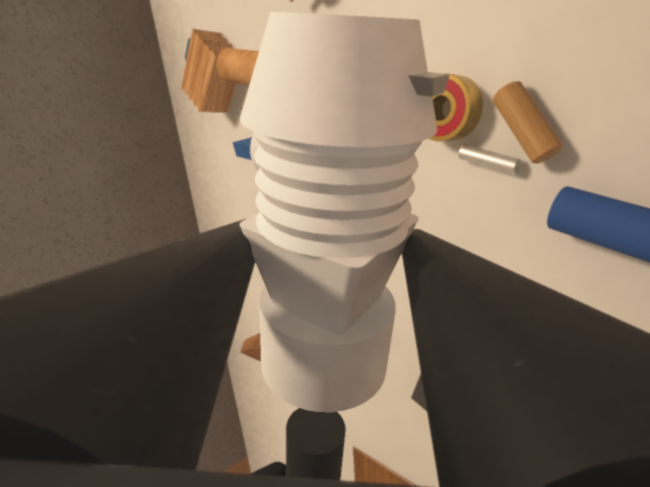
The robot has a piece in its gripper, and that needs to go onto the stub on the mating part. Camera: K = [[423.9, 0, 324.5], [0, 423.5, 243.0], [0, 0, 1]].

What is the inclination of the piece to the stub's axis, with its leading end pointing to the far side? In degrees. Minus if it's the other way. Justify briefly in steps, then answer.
If it were straight, the piece would be seen about 46° from end-on
It's seen about 46° from end-on
Its rear end leans 46 - 46 = 0°
Final answer: 0

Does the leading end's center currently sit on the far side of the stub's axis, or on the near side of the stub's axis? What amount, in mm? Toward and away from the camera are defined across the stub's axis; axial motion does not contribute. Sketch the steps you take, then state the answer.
Leading end at (323, 362), stub at (315, 427)
Gap along the axis ≈ 17.6 mm
Pushed straight on, it lands at (320, 424)
Its miss has a component of 3.7 px to the far side
Scale that way ≈ 3.97 px/mm
Offset = 3.7 / 3.97 = 0.9 mm
Final answer: Far side, 0.9 mm

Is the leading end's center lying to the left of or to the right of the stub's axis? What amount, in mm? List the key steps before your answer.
Leading end at (323, 362), stub at (315, 427)
Gap along the axis ≈ 17.6 mm
Pushed straight on, it lands at (320, 424)
Its miss has a component of 4.1 px right
Scale that way ≈ 4.68 px/mm
Offset = 4.1 / 4.68 = 0.9 mm
Final answer: Right, 0.9 mm

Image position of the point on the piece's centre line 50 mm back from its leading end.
(340, 94)

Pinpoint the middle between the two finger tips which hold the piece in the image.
(331, 233)

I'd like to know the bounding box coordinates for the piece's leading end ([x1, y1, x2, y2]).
[261, 323, 385, 413]

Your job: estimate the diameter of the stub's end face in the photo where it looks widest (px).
60 px

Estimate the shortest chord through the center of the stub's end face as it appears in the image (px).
51 px

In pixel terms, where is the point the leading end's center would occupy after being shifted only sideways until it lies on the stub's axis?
(319, 365)

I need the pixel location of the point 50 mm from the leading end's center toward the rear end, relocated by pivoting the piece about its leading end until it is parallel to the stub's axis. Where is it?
(340, 94)
